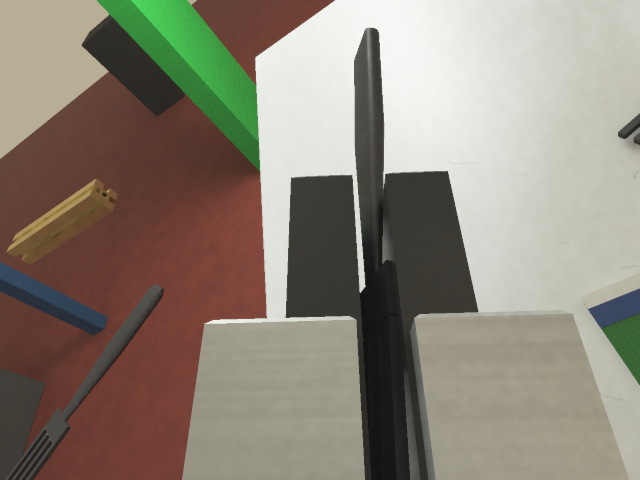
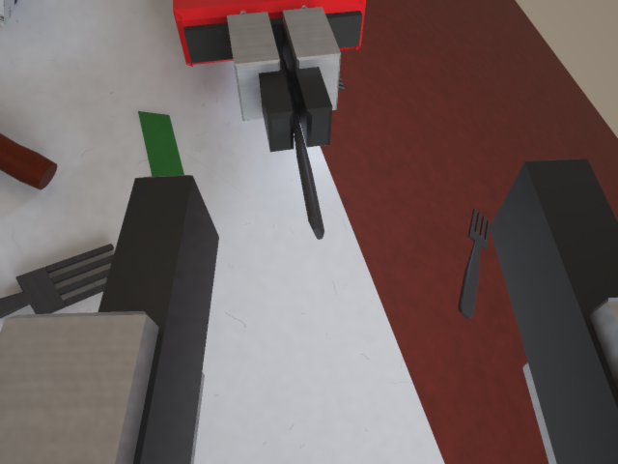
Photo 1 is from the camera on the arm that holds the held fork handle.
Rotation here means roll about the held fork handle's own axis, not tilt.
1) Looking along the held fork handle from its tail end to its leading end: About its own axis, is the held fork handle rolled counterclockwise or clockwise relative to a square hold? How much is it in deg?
16.9° clockwise
